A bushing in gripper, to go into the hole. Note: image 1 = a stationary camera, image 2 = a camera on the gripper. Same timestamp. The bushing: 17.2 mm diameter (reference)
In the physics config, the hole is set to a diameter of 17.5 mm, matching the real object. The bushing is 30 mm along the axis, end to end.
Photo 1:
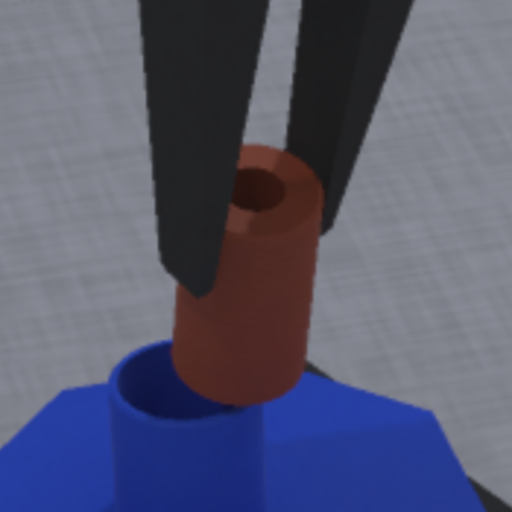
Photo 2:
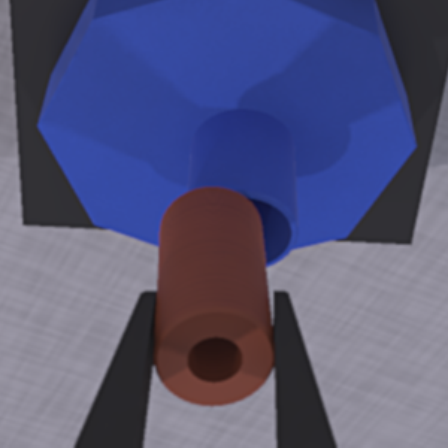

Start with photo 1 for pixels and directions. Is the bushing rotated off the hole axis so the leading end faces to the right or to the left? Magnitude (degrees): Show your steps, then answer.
Leading end at (238, 356)
30 mm back along its center line: (253, 189)
If it were straight, that would be at (230, 158)
The difference has a component of 21.5 px to the right
At about 8.11 px/mm, that's 21.5 / 8.11 = 2.7 mm
Its tail end leans asin(2.7 / 30) = 5° that way, so its leading end points to the left
So: Left, 5°
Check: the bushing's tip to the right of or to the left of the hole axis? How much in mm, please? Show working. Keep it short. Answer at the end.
Leading end at (238, 356), hole at (185, 380)
Gap along the axis ≈ 3.8 mm
Pushed straight in, it lands at (239, 380)
Its miss has a component of 54.7 px to the right
Scale that way ≈ 7.77 px/mm
Offset = 54.7 / 7.77 = 7.0 mm
So: Right, 7.0 mm
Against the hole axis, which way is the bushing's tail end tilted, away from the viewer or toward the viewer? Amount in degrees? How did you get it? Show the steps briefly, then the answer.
If it were straight, the bushing would be seen about 55° from end-on
It's seen about 44° from end-on
Its tail end leans 55 - 44 = 11° toward the viewer, so its leading end points away from the viewer
So: Toward, 11°
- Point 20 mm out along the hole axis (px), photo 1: (178, 251)
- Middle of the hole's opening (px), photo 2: (241, 234)
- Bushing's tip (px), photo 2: (210, 230)
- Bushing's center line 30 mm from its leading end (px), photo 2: (215, 360)
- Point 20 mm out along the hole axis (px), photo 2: (240, 332)
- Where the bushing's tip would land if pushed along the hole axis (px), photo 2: (211, 213)
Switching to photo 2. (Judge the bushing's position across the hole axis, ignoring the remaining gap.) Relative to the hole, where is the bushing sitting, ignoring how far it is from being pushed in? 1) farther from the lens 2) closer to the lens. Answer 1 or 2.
2
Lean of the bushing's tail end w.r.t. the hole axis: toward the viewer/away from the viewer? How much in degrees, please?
Toward, 12°
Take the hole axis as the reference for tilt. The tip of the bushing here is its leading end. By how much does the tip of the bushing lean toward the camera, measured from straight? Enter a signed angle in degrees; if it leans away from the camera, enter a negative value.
-12°
